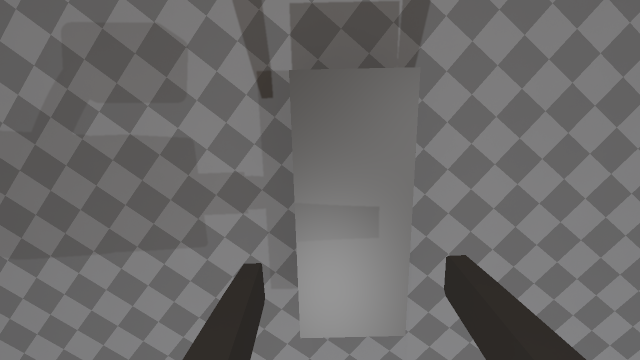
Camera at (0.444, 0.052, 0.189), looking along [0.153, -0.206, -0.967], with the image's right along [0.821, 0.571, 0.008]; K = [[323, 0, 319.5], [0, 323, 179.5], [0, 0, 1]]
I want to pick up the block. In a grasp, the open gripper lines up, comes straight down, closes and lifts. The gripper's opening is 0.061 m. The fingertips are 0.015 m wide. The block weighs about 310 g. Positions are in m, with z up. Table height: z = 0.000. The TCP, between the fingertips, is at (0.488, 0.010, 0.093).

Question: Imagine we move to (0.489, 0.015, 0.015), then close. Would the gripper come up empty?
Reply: No

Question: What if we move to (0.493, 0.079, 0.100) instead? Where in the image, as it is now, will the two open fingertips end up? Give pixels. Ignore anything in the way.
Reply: (409, 121) and (631, 112)

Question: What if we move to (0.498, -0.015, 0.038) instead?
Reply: (271, 266) and (388, 262)
